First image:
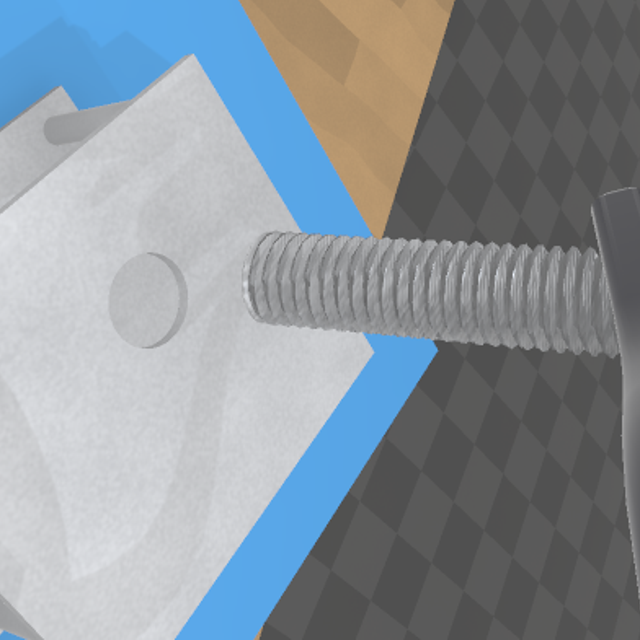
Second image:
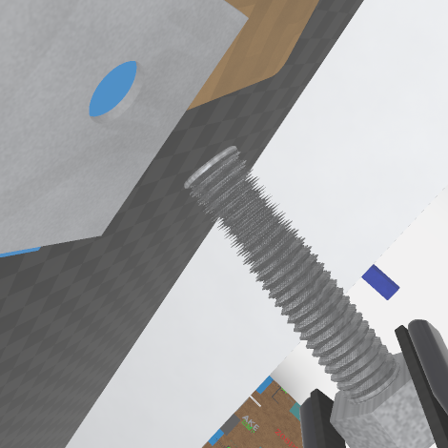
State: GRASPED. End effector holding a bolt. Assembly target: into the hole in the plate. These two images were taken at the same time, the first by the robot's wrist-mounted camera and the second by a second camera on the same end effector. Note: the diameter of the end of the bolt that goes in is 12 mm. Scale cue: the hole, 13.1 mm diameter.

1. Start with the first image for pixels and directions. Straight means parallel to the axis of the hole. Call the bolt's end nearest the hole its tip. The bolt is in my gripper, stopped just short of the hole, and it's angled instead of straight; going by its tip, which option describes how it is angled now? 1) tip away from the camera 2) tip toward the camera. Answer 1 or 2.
2
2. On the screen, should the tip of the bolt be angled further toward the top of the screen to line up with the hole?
No
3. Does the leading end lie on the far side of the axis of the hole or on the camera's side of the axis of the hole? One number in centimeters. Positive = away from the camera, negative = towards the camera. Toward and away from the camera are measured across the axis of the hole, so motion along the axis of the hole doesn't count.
0.3
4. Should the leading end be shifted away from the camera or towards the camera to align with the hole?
towards
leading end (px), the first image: [265, 277]
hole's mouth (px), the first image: [149, 300]
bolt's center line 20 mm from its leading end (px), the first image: [409, 287]
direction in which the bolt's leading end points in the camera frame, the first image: [-0.91, -0.01, 0.41]
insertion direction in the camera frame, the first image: [-0.77, 0.09, 0.63]
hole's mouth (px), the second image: [117, 93]
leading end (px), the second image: [208, 165]
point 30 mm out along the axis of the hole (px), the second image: [239, 204]
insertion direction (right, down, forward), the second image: [-0.72, -0.68, 0.16]
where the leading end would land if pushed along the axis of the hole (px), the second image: [130, 94]
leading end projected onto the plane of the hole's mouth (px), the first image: [166, 279]
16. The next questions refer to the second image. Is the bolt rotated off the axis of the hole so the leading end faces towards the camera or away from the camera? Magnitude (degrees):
12° towards
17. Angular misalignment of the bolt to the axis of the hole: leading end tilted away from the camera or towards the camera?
towards
